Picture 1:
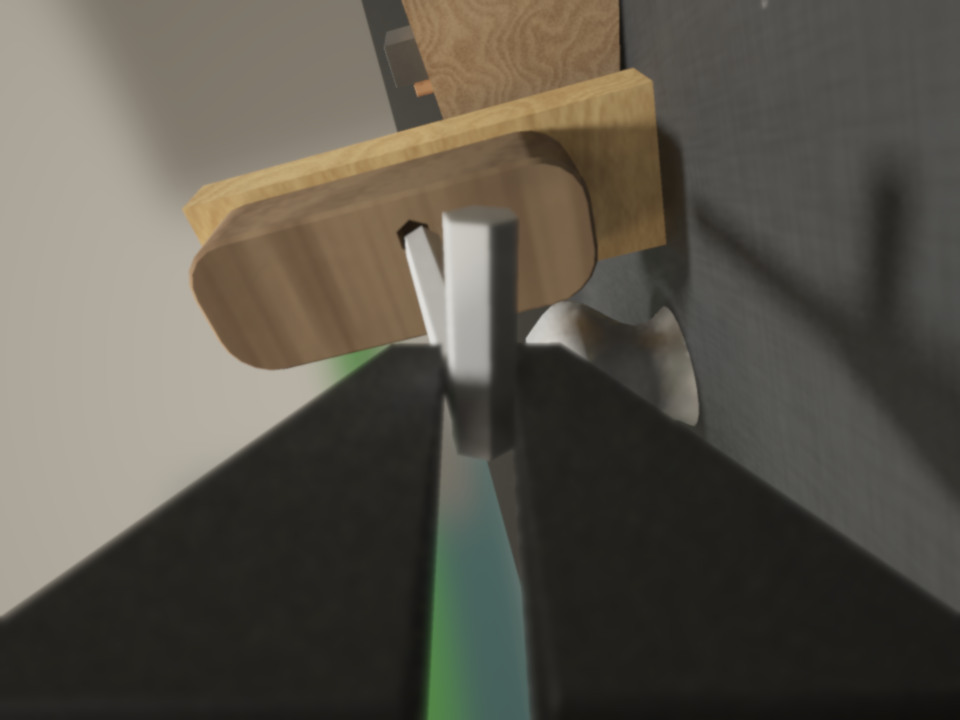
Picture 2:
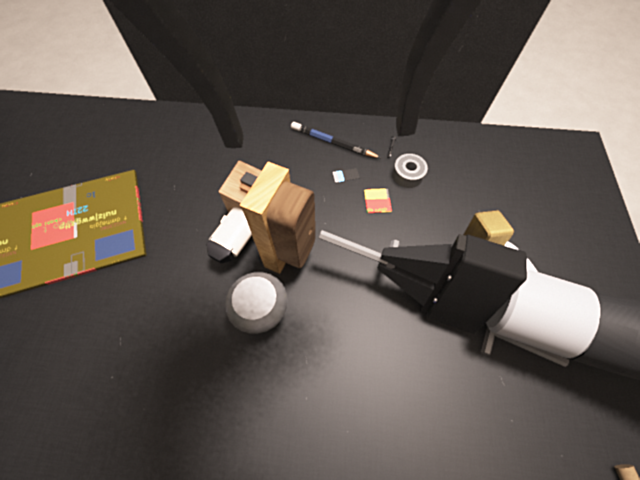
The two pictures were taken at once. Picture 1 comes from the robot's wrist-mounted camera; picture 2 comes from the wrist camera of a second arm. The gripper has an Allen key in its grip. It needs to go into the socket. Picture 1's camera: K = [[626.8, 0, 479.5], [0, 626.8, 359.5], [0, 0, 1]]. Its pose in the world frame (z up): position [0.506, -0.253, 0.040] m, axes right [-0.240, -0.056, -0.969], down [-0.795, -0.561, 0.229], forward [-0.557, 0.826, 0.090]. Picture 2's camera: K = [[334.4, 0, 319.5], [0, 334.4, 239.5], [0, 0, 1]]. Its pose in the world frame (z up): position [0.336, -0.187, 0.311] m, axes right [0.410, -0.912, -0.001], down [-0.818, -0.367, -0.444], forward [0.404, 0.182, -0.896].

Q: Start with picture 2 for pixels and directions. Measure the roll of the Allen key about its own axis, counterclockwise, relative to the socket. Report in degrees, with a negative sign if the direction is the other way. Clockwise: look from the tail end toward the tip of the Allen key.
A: -14

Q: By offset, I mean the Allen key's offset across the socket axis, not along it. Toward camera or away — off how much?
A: 2.5 mm away from the camera.

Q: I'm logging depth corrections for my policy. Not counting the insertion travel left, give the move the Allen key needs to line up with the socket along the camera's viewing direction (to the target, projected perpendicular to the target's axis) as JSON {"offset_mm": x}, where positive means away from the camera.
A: {"offset_mm": -2.5}

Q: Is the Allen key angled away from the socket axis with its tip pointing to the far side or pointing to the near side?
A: near side
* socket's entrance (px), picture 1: [414, 236]
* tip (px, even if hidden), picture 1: [422, 244]
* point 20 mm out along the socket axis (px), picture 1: [411, 278]
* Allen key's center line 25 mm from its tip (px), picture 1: [438, 287]
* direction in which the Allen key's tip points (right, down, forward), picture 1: [-0.19, -0.46, 0.87]
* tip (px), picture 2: [319, 234]
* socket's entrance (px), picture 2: [310, 230]
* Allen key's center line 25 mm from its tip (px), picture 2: [347, 244]
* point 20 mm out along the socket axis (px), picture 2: [332, 239]
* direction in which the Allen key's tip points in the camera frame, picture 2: [-0.93, -0.37, 0.01]
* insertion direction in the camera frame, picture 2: [-0.91, -0.37, 0.18]
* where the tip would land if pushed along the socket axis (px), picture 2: [311, 230]
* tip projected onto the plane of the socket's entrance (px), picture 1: [423, 229]

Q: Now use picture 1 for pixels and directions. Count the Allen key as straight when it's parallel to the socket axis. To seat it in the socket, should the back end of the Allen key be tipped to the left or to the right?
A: left

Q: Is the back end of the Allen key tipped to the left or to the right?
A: right
